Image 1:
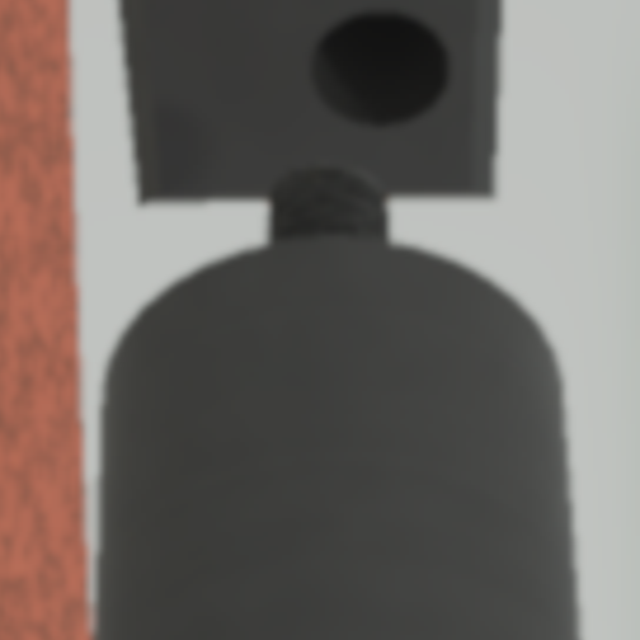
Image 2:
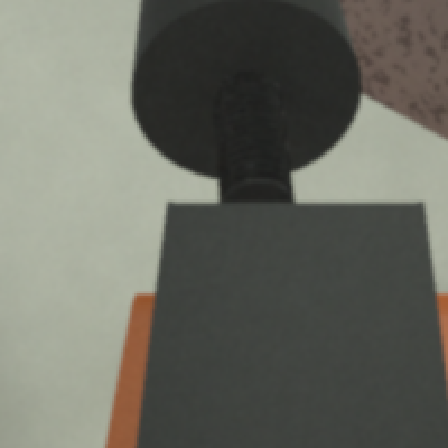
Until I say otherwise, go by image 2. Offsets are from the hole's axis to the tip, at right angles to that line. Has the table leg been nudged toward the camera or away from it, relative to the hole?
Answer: Away from it
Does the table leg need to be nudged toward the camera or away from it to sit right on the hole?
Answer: Toward it
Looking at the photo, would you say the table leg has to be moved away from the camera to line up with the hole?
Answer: No
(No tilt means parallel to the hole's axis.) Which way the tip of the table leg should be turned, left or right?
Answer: It should be turned to the left.
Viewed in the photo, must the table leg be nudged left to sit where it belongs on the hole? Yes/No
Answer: No
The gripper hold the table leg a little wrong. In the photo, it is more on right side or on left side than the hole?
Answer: Left side
